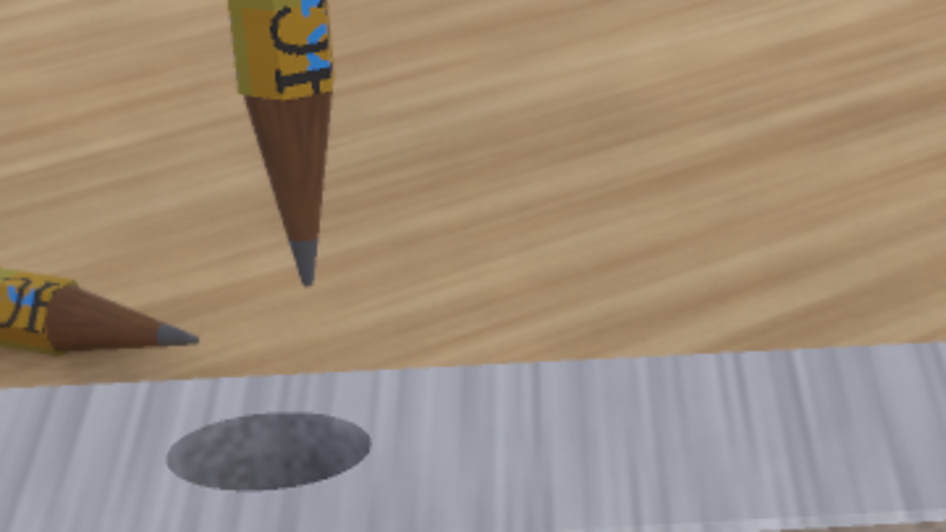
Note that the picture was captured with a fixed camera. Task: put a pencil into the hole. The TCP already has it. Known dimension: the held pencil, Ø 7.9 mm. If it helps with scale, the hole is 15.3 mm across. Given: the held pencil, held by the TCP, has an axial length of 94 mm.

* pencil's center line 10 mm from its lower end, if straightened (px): [294, 159]
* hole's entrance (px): [269, 450]
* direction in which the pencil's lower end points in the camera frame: [0.00, 0.89, 0.46]
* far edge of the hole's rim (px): [265, 413]

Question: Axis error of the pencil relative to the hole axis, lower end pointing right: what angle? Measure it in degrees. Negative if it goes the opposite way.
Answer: 0
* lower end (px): [308, 285]
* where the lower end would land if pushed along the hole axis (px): [321, 409]
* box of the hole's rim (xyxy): [166, 412, 370, 491]
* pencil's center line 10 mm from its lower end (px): [294, 159]

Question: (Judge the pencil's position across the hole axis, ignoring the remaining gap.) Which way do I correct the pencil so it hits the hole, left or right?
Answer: left

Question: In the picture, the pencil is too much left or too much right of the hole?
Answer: Too much right

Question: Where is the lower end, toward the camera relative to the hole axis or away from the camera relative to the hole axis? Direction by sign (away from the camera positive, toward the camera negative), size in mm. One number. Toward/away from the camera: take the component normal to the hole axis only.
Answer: 7

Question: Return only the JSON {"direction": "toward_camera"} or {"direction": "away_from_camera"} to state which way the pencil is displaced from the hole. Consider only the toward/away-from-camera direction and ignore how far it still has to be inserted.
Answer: {"direction": "away_from_camera"}
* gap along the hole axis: 10 mm
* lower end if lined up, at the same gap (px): [254, 322]
